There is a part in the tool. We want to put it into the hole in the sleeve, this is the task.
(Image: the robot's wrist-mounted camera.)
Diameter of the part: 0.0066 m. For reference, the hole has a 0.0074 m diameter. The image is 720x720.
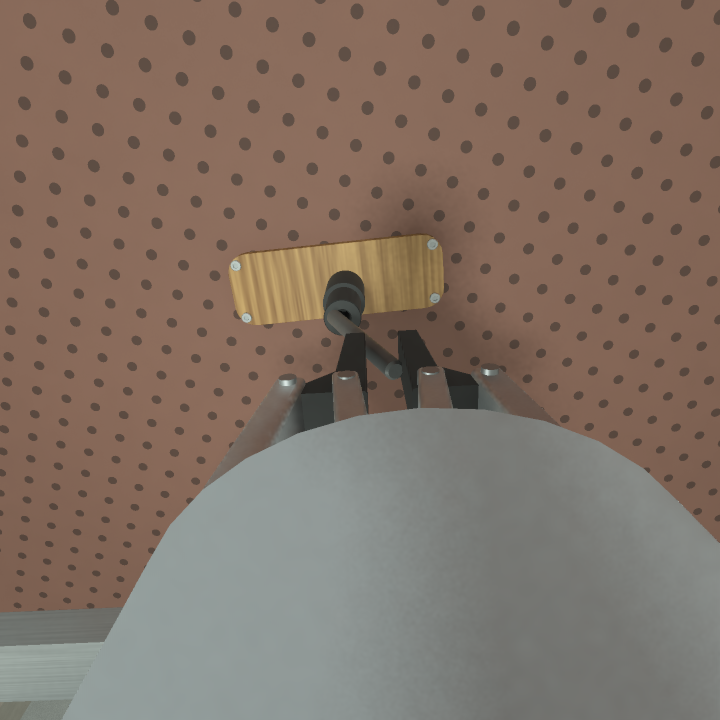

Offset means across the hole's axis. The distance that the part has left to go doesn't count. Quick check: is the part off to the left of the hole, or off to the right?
It's off to the left.
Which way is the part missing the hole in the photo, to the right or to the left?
It's missing it to the left.
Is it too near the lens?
Yes
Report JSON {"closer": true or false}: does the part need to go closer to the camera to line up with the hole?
{"closer": false}
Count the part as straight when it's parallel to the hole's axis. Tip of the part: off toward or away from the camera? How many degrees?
Away, 4°
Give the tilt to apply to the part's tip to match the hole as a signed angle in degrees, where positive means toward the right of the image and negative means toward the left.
+20°
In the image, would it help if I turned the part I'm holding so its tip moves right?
Yes
